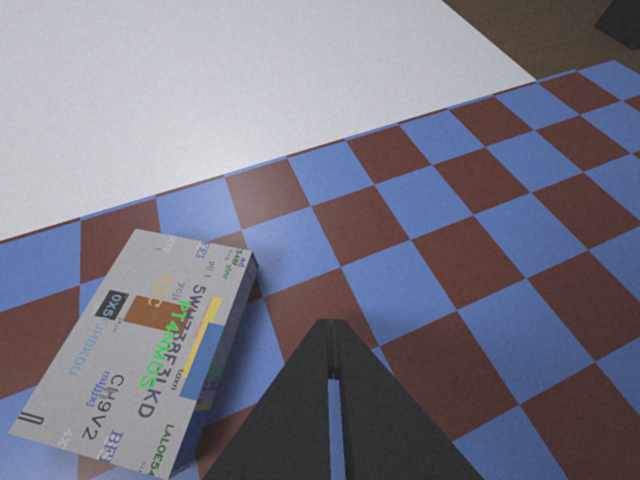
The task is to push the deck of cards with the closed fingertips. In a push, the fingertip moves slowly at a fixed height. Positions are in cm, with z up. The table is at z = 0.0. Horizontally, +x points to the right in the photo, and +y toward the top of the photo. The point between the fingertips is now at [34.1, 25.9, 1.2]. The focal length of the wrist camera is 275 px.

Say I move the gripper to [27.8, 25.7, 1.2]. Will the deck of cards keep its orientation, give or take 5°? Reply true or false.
true

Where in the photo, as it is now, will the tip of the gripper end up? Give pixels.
[182, 328]

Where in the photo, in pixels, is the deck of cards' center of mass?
[159, 332]

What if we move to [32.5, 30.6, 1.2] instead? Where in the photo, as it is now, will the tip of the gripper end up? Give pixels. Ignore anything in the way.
[297, 228]

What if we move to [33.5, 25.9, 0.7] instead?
[317, 325]

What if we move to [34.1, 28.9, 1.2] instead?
[329, 259]

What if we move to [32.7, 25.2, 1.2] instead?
[297, 341]

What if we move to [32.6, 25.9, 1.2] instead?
[297, 323]
